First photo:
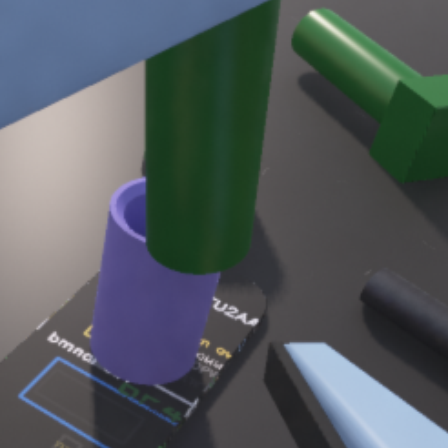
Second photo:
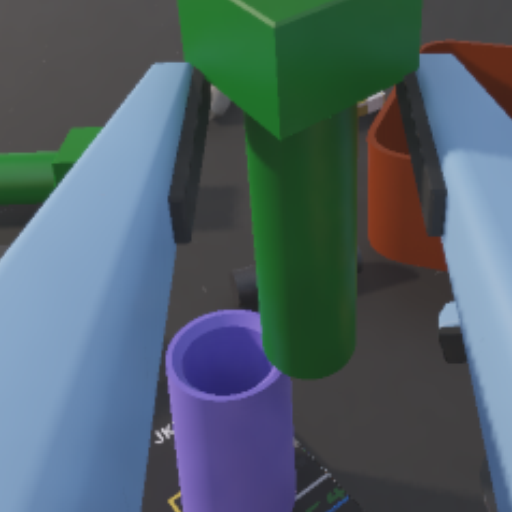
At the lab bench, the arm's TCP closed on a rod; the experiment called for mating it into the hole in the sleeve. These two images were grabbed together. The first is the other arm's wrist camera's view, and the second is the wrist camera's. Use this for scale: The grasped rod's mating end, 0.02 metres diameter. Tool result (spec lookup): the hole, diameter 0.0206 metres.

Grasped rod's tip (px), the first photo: (197, 239)
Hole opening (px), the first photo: (172, 210)
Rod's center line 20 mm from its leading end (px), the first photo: (202, 153)
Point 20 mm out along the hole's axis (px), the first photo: (189, 129)
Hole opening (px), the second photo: (227, 351)
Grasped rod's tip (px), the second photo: (309, 337)
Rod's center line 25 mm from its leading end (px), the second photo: (305, 252)
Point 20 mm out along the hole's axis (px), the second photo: (221, 276)
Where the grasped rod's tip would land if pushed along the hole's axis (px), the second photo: (309, 361)
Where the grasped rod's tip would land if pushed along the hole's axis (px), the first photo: (191, 264)
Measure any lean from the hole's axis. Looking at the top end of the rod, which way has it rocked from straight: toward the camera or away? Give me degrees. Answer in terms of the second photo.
Toward the camera, 10°
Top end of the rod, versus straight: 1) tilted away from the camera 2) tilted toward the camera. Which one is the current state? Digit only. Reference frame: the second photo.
2
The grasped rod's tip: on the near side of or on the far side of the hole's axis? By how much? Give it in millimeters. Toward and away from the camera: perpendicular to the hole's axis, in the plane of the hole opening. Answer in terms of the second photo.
4.7 mm to the near side
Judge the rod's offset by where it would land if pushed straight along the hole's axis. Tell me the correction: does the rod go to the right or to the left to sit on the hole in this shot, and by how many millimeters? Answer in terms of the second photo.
To the left, 17.7 millimeters
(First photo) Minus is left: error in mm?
6.4 mm
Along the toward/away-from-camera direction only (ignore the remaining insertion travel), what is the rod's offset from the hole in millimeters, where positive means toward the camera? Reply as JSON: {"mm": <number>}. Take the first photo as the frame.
{"mm": 17.2}
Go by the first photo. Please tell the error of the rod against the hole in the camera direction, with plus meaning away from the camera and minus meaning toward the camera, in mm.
-17.2 mm
